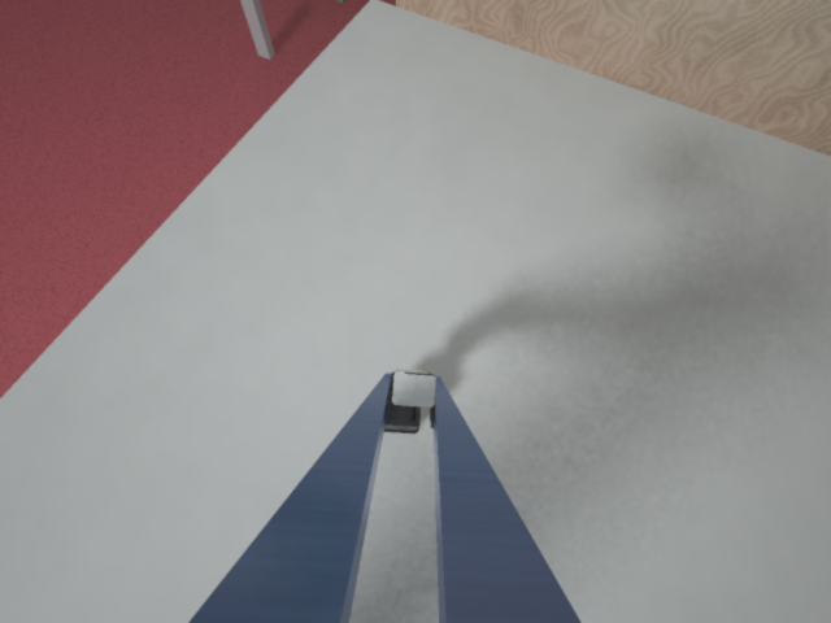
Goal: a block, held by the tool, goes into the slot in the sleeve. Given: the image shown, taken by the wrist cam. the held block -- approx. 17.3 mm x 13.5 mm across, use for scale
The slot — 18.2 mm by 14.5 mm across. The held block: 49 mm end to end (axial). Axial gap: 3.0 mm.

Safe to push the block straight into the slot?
Not yet. Swing the block's back end 15° toward the top of the picture, pivoting on its bottom. Shift the block 5 mm left and 13 mm toward the bottom of the picture. Then slide it straight in.
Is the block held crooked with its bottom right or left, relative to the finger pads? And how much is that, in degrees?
3° left
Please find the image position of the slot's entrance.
[399, 407]
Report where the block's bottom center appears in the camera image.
[410, 381]
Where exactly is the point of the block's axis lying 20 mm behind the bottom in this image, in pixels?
[411, 384]
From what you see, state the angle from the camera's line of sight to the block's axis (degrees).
4
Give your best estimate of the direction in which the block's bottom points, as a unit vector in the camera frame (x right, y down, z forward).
[-0.06, 0.12, 0.99]
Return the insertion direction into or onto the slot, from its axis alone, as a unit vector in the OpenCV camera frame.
[-0.08, 0.37, 0.92]
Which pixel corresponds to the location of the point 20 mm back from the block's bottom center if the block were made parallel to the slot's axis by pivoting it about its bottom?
[412, 373]
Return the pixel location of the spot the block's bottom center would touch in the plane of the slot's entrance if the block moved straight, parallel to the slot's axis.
[410, 383]
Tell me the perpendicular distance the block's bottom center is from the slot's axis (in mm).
14
